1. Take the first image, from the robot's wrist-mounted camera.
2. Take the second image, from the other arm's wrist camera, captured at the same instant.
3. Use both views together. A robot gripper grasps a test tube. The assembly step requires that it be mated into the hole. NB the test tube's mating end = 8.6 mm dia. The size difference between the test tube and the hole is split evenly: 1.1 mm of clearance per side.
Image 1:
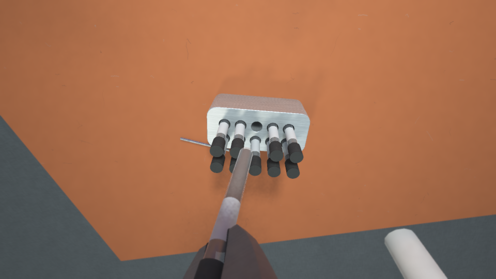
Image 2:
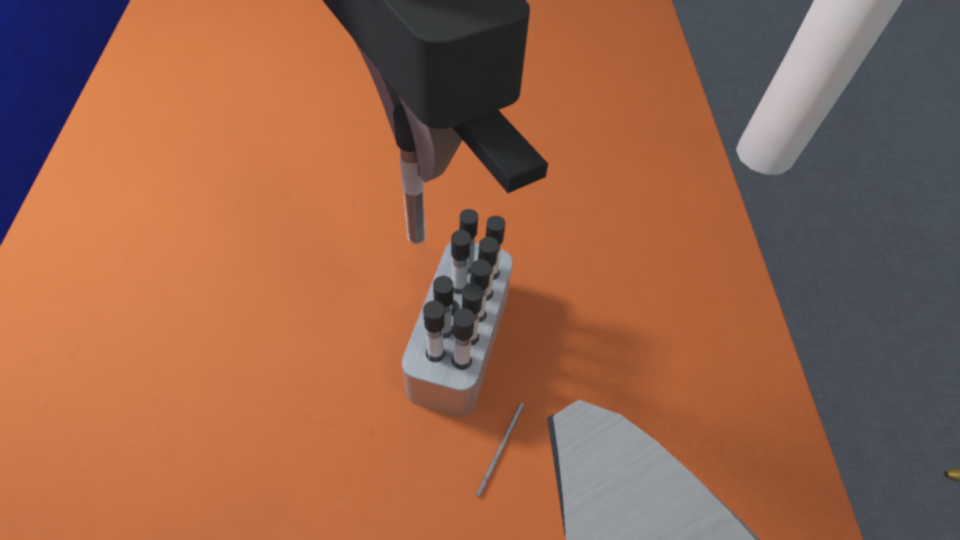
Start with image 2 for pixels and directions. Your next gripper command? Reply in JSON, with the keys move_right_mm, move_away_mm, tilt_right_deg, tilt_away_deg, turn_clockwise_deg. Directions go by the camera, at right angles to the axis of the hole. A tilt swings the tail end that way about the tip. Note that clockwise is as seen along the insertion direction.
{"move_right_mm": 17.1, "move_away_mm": 2.2, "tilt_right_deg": 0, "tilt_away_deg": 7, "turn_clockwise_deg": 0}
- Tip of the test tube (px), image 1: [246, 152]
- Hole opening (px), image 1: [256, 126]
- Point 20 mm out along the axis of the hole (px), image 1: [256, 136]
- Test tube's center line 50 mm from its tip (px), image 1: [228, 215]
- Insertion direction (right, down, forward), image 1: [0.03, -0.49, 0.87]
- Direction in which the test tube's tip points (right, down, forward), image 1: [0.15, -0.52, 0.84]
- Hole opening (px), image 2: [451, 307]
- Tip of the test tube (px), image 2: [416, 238]
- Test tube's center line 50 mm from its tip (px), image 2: [412, 176]
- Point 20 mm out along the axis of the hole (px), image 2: [452, 289]
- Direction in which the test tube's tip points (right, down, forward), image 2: [-0.06, 0.44, 0.89]
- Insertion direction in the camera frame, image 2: [-0.04, 0.55, 0.83]
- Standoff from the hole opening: 70.9 mm
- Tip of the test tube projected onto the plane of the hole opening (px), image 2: [422, 312]
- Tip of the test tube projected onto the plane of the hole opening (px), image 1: [249, 111]
